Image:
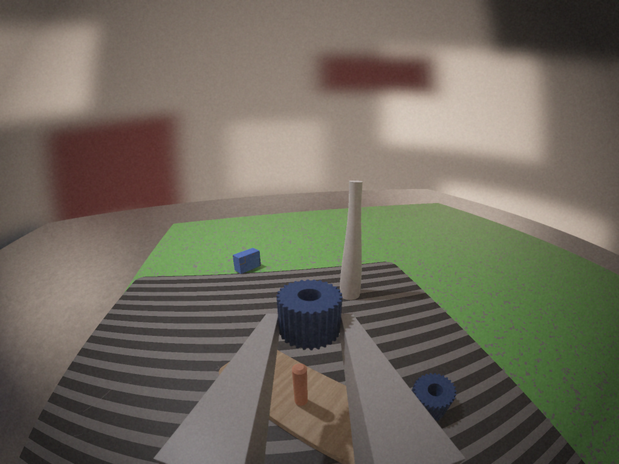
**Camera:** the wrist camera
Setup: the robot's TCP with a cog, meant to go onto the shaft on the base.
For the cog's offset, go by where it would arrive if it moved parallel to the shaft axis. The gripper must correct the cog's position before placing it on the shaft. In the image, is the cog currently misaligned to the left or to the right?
To the right
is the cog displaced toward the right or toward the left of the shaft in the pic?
toward the right
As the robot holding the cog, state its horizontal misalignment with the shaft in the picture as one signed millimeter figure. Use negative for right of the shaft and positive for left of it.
-6.4 mm
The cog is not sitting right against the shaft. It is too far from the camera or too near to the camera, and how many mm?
Too far from the camera, by 2.2 mm.
